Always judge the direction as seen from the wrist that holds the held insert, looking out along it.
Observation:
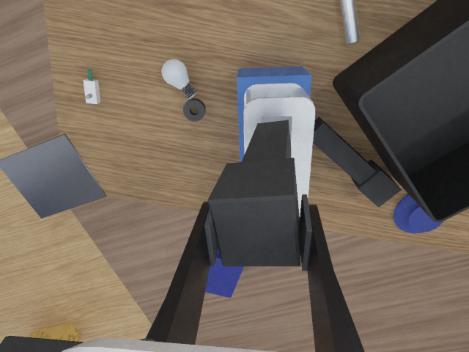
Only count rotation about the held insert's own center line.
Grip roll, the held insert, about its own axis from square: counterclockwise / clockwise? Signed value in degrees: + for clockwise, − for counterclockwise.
-7
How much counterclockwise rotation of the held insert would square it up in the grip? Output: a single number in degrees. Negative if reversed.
-7
